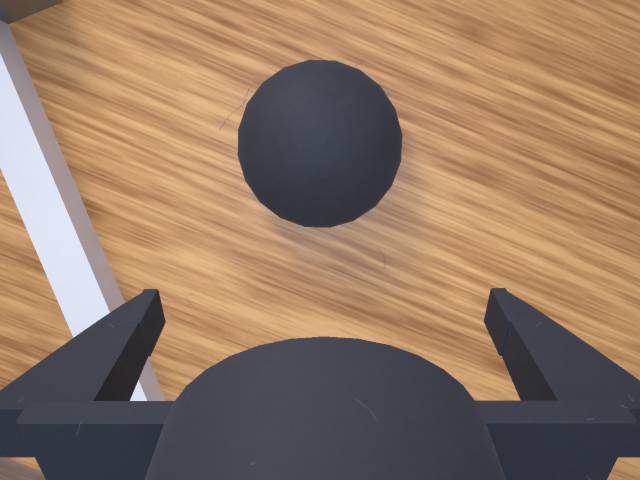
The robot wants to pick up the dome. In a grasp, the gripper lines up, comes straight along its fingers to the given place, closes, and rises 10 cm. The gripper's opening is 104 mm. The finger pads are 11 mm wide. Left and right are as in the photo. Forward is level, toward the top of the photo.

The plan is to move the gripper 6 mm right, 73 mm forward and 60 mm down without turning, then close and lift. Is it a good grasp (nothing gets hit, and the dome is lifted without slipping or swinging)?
Yes

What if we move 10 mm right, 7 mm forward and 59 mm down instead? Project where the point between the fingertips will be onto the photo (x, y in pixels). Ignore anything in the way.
[345, 259]

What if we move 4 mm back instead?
[324, 317]
